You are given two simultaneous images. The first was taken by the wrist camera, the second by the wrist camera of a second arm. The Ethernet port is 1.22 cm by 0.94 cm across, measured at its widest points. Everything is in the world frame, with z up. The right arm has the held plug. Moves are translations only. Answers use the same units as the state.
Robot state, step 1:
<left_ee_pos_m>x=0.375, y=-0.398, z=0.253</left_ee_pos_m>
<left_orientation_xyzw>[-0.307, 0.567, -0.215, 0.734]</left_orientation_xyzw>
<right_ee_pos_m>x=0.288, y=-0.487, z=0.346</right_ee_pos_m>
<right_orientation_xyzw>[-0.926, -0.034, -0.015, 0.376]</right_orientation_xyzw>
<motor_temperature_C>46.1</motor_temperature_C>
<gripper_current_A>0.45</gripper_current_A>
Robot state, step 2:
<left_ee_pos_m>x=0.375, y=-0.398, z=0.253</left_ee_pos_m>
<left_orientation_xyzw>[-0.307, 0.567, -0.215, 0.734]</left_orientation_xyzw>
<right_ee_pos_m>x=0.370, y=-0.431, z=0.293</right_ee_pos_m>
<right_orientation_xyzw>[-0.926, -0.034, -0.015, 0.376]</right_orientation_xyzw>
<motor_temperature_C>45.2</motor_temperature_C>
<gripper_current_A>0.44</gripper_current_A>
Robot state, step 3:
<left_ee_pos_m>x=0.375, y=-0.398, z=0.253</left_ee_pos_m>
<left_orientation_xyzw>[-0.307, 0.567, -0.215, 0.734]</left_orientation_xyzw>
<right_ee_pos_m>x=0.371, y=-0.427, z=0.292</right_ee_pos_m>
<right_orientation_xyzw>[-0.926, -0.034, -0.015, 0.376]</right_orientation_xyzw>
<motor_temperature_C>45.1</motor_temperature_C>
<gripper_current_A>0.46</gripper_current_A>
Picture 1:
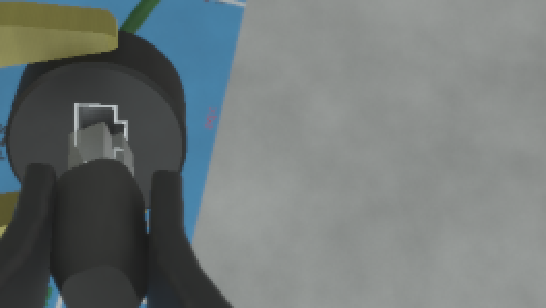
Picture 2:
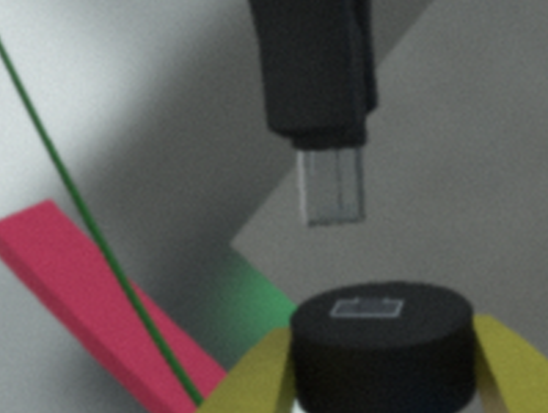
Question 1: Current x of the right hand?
0.371 m
